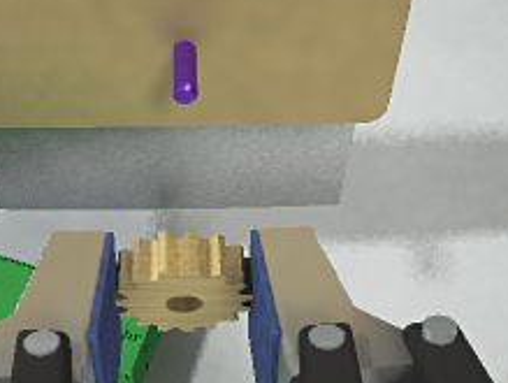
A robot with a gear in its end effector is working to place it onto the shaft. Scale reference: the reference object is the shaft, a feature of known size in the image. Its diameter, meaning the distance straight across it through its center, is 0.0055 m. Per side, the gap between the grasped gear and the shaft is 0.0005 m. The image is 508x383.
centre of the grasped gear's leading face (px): (182, 266)
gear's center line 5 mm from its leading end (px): (183, 291)
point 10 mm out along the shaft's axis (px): (185, 128)
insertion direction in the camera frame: [-0.07, -0.64, 0.77]
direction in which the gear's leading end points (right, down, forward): [-0.07, -0.72, 0.69]
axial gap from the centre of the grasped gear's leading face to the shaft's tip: 42.0 mm
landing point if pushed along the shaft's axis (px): (180, 108)

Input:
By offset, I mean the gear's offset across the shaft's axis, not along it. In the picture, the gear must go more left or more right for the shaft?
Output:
More right

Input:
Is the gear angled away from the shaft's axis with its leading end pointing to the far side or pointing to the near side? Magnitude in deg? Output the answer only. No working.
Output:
near side, 7 degrees

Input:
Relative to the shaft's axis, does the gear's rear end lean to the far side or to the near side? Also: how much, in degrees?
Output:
far side, 7 degrees

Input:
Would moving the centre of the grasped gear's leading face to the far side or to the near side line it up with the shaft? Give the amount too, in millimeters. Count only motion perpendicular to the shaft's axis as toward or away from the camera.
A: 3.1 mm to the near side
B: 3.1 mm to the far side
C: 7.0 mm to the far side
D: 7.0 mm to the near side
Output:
A

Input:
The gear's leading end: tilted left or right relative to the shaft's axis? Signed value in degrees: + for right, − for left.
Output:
0
